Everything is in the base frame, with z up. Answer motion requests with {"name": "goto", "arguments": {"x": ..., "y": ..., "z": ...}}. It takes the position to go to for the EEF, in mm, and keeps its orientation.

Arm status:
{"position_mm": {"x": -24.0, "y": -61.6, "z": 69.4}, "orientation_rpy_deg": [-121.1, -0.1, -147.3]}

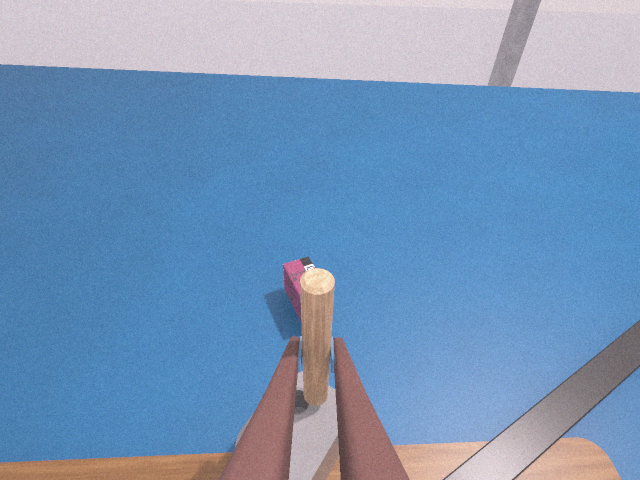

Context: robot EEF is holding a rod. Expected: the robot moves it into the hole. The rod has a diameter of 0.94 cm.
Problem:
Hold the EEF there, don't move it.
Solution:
{"name": "goto", "arguments": {"x": -24.0, "y": -61.6, "z": 69.4}}
